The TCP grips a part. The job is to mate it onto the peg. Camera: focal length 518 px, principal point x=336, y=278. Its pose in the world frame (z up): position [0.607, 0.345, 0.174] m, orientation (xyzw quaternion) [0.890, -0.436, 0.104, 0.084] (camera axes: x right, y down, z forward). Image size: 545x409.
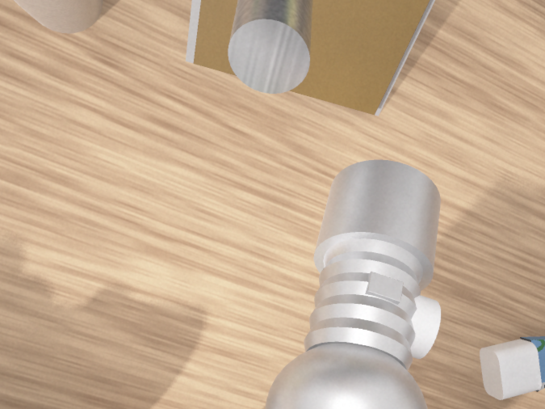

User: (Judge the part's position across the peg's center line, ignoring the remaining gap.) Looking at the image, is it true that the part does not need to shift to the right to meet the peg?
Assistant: Yes
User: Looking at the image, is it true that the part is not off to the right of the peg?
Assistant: No
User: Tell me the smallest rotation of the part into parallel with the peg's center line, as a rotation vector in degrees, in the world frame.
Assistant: [2, 8, 7]
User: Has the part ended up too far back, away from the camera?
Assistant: Yes
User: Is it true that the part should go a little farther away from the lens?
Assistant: No
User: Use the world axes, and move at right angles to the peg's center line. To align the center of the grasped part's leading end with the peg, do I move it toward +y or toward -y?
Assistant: +y
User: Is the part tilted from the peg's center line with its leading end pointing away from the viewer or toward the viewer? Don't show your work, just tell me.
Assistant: toward
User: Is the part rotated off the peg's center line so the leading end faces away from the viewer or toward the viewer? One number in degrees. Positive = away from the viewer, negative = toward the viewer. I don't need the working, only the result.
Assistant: -4
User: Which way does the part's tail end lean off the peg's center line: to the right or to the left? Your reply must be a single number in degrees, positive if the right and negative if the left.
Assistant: -10
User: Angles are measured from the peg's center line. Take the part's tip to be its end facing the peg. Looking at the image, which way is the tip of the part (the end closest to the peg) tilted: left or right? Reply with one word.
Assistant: right
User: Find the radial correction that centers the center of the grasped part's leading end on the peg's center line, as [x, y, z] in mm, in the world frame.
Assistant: [-5.0, 31.5, 13.4]
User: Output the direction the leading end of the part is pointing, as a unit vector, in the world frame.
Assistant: [0.84, 0.25, -0.49]
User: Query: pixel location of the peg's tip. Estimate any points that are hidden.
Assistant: x=269, y=58
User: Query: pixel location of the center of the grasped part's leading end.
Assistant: x=384, y=198
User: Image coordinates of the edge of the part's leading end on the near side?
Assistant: x=390, y=159
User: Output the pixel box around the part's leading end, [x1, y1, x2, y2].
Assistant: [330, 158, 440, 231]
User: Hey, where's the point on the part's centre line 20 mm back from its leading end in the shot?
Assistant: x=371, y=275
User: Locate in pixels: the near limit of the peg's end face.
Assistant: x=265, y=19
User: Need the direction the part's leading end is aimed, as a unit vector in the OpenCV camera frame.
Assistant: [0.18, -0.84, 0.50]
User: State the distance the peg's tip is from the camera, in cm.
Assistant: 10.8 cm
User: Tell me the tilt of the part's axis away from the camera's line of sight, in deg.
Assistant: 50
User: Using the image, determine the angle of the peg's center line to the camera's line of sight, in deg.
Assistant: 33
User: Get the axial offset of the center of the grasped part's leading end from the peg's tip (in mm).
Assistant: 12.3
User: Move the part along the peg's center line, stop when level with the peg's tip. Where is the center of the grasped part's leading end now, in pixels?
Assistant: x=382, y=159
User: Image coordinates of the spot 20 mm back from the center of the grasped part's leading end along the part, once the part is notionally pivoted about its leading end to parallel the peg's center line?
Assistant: x=390, y=273
